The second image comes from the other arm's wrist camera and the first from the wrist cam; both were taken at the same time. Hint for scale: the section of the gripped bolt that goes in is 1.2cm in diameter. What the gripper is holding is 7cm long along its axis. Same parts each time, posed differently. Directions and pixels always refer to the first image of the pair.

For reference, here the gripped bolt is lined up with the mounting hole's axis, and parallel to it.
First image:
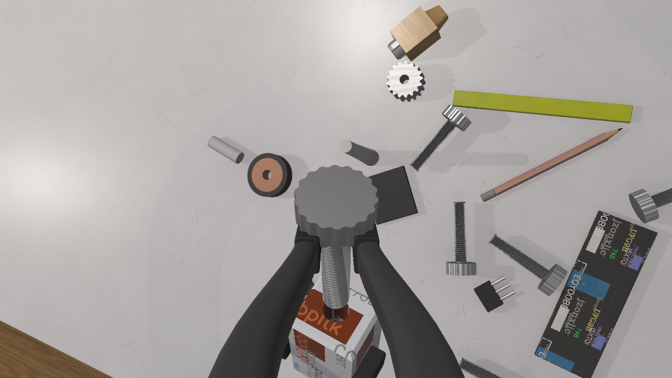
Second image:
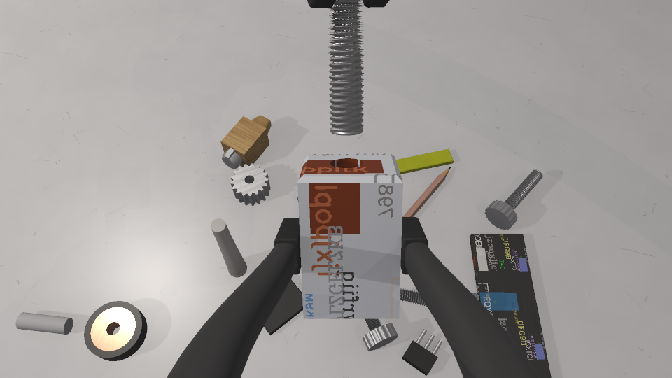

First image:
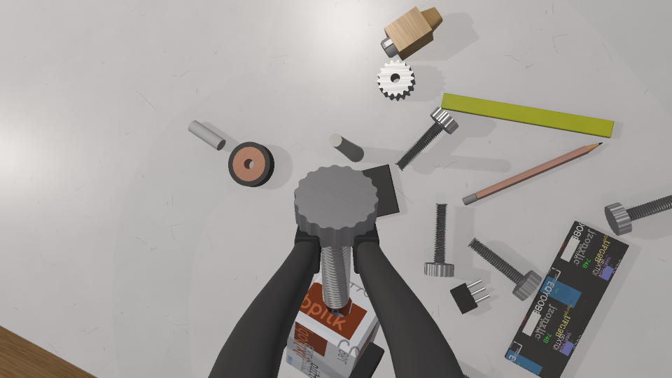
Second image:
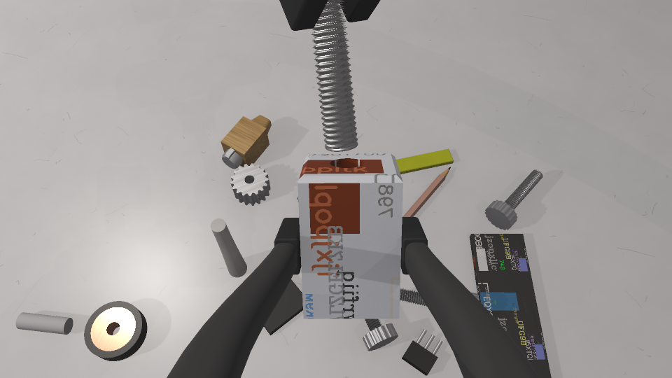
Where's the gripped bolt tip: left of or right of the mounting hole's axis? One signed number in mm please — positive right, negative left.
-2.2
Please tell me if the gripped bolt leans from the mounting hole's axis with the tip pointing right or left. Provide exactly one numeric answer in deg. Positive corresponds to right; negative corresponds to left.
6
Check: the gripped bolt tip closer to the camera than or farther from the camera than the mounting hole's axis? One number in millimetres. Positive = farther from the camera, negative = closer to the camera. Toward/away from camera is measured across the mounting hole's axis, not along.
-0.6
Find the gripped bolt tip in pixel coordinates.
(335, 297)
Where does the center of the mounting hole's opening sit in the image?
(339, 304)
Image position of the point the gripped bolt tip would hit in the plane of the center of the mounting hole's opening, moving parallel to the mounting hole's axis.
(334, 304)

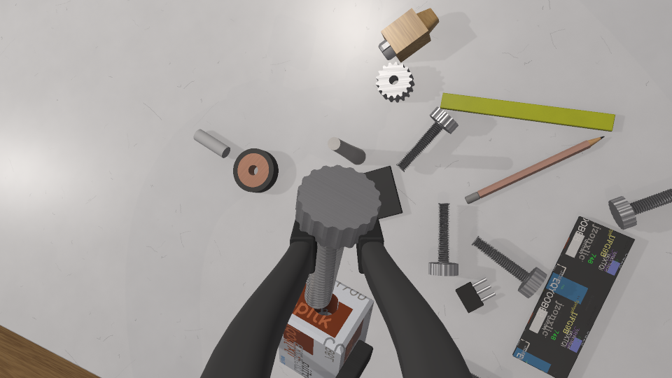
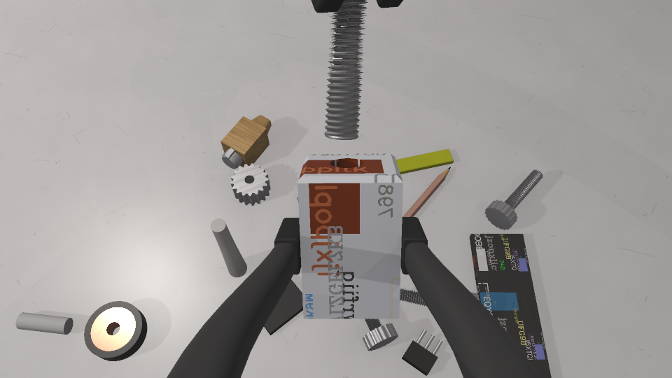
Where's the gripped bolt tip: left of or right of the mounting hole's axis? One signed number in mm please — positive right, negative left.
-3.8
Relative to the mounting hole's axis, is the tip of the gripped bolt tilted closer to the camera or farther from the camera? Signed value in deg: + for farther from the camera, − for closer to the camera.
0
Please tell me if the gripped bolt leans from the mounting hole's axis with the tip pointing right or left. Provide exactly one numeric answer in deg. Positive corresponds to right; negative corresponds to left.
-5
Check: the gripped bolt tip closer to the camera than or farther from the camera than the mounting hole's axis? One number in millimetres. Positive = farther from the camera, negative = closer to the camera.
-3.1
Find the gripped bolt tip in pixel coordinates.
(317, 297)
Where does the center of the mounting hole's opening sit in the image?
(325, 303)
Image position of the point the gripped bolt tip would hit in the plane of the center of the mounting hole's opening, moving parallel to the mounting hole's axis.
(317, 308)
